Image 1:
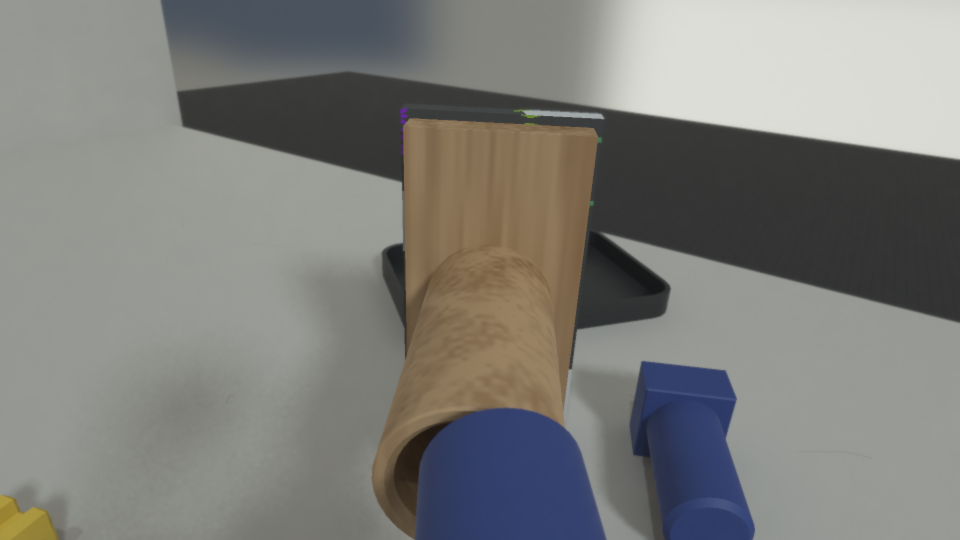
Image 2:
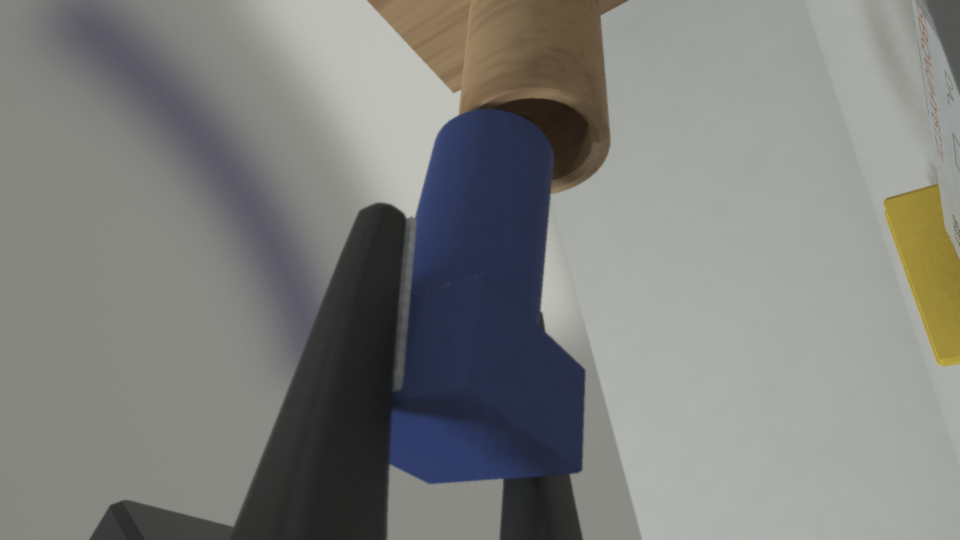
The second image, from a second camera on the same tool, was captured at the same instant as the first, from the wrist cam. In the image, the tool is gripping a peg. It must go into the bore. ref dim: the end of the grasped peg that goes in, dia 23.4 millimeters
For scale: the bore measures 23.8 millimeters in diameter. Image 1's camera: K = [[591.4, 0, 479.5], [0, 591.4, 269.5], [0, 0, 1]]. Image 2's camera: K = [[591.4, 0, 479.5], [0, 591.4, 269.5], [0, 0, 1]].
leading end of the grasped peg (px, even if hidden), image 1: (500, 466)
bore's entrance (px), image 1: (469, 488)
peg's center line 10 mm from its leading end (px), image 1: (506, 521)
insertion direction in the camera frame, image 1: [0.06, -0.43, 0.90]
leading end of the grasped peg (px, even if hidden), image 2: (494, 151)
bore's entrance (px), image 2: (532, 148)
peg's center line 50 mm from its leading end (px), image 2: (453, 386)
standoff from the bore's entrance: 1.2 mm
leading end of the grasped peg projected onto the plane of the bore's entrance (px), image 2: (494, 147)
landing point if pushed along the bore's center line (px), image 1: (501, 460)

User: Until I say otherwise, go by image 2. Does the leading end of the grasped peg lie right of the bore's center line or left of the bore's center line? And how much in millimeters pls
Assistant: left, 7.5 mm

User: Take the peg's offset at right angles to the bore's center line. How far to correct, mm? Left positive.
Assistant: -7.5 mm

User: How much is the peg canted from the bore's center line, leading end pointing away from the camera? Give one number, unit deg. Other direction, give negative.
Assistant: 4

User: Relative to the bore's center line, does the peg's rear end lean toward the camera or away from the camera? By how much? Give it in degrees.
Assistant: toward, 4°

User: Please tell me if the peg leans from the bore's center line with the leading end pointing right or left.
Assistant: right

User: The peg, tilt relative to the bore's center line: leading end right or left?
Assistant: right

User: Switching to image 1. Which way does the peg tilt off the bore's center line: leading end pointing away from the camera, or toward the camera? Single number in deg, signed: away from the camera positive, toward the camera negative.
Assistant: 1

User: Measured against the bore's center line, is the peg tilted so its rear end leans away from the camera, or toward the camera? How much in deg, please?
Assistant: toward, 1°
